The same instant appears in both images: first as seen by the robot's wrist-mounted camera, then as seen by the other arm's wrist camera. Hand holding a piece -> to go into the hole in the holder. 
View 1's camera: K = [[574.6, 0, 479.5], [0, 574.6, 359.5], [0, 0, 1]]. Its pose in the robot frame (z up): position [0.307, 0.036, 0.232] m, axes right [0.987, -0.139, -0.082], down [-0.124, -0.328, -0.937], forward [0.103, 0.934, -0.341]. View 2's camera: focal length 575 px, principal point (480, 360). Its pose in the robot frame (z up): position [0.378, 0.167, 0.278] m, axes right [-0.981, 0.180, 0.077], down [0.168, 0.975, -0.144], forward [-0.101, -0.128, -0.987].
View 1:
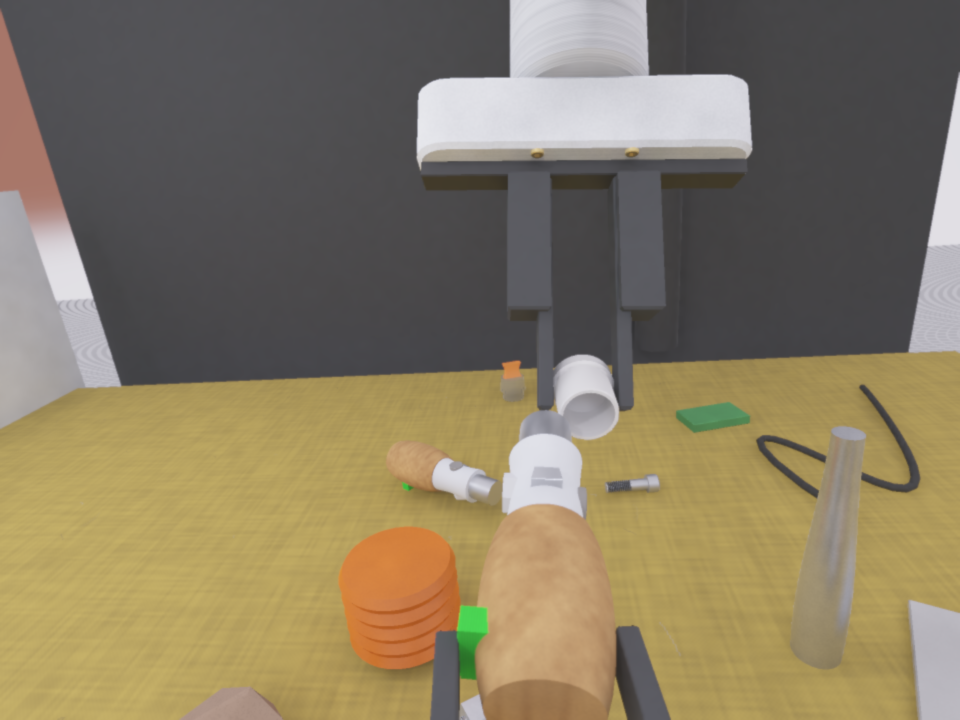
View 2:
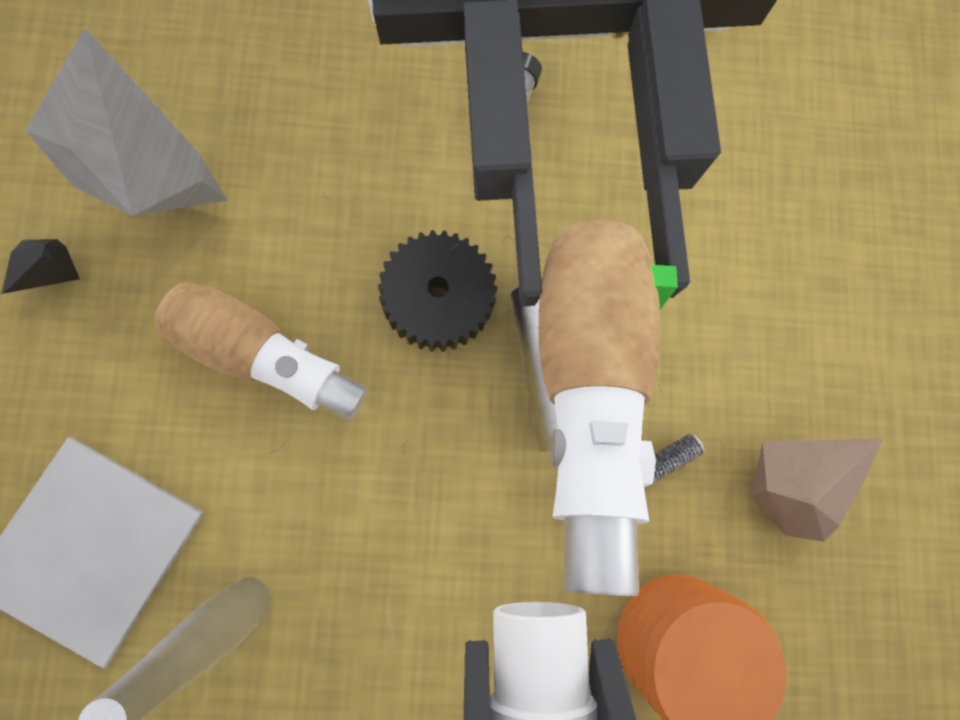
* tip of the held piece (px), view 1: (545, 429)
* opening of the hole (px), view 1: (589, 415)
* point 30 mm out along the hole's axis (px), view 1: (603, 469)
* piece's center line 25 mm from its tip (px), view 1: (545, 481)
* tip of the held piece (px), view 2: (600, 593)
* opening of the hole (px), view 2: (539, 609)
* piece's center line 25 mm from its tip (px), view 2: (599, 483)
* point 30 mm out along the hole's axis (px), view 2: (535, 472)
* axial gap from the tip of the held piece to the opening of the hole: 2.7 mm
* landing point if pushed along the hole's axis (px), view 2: (601, 605)
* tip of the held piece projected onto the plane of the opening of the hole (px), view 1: (544, 425)

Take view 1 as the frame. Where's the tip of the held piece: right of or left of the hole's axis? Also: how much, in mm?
15.3 mm left

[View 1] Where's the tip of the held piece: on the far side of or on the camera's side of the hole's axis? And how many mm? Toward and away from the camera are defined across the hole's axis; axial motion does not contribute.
0.9 mm to the far side

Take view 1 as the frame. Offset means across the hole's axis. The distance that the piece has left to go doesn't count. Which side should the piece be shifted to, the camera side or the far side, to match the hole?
The camera side, 0.9 mm.

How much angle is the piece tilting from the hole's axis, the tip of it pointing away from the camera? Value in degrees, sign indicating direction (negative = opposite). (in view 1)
-5
